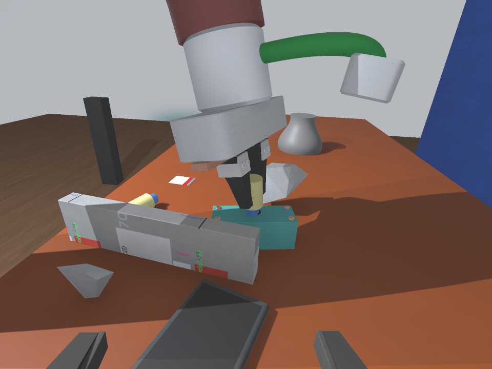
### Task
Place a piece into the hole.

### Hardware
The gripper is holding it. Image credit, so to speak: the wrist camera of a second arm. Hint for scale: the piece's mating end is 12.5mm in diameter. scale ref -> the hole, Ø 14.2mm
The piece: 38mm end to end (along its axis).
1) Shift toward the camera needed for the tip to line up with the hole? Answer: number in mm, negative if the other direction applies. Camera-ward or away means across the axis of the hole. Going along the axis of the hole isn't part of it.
-2.9
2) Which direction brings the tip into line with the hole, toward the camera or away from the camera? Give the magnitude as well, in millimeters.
away, 2.9 mm
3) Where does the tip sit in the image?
(252, 212)
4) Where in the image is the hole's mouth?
(253, 211)
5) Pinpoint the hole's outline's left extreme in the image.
(246, 211)
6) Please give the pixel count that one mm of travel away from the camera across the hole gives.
0.5
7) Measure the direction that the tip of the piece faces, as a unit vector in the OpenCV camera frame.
[-0.01, 0.88, 0.48]
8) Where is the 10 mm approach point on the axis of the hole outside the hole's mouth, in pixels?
(254, 202)
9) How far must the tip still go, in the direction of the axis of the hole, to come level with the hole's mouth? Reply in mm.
0.5 mm
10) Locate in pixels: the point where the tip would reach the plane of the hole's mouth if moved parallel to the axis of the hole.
(252, 213)
